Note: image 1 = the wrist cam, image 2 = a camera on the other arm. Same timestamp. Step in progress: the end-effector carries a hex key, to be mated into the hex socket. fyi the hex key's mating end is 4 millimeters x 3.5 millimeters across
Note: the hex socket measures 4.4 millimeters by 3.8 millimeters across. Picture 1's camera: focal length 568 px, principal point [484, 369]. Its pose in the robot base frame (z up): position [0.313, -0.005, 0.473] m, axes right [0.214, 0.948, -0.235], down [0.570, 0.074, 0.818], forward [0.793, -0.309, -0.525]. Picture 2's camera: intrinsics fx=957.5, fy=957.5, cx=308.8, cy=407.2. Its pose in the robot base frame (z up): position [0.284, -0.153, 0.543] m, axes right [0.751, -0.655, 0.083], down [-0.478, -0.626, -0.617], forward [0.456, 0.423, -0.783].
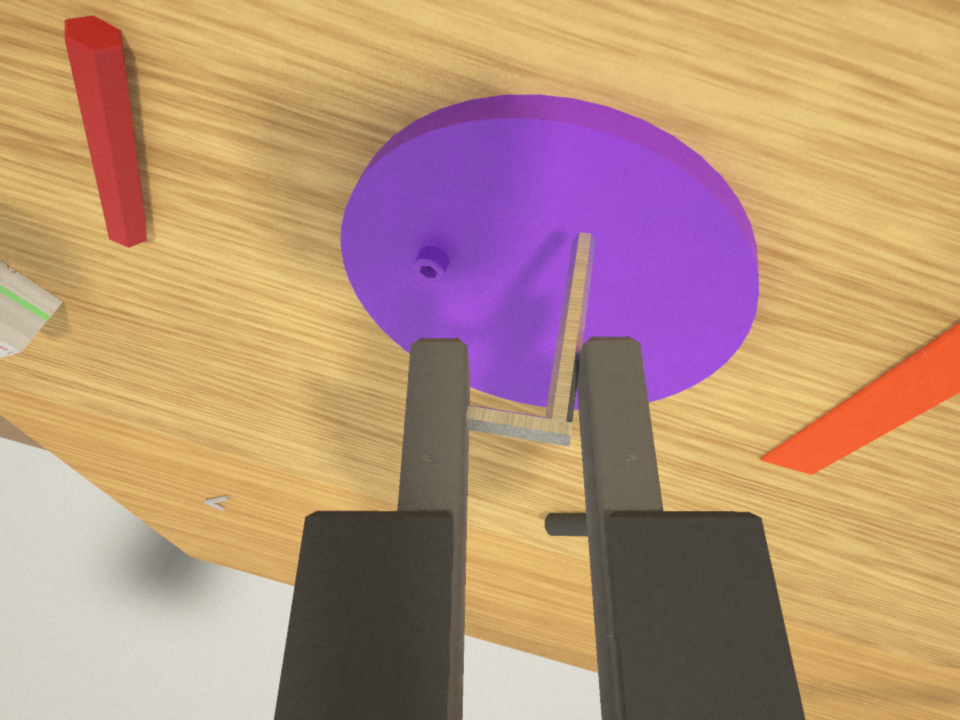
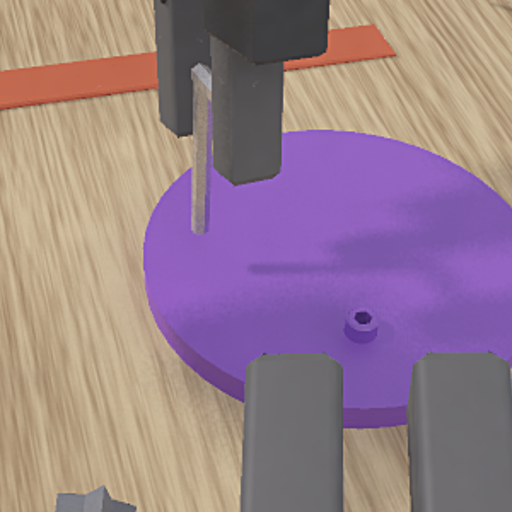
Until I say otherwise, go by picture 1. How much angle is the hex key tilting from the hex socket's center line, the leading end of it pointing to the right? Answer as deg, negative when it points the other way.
-3.0
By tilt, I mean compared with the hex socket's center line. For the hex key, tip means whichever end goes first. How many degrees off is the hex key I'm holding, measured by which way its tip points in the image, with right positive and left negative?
-3.0°
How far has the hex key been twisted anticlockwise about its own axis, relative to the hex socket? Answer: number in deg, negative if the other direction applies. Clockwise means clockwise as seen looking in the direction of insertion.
-11.6
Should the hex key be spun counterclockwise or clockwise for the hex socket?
Counterclockwise
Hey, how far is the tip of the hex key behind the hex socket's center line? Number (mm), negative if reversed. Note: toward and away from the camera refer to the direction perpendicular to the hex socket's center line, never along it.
-30.5
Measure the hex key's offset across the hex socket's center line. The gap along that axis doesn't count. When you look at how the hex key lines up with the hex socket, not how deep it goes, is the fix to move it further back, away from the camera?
Yes
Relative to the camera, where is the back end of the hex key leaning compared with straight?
Away from the camera
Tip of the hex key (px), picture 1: [584, 239]
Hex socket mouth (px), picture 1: [428, 272]
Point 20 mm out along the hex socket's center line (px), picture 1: [400, 341]
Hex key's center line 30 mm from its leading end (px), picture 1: [563, 386]
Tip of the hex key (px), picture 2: [200, 230]
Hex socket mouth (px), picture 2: [363, 317]
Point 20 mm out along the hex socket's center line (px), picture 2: [375, 250]
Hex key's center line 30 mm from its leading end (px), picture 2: [203, 111]
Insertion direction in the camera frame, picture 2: [-0.08, 0.62, 0.78]
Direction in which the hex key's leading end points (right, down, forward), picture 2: [-0.10, 0.66, 0.74]
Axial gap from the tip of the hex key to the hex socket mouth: 7.2 mm
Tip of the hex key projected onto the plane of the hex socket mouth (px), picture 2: [200, 254]
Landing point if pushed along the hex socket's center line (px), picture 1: [589, 211]
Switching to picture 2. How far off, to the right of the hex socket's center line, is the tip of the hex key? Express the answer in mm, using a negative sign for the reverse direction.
-37.9
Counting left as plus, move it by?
-37.9 mm
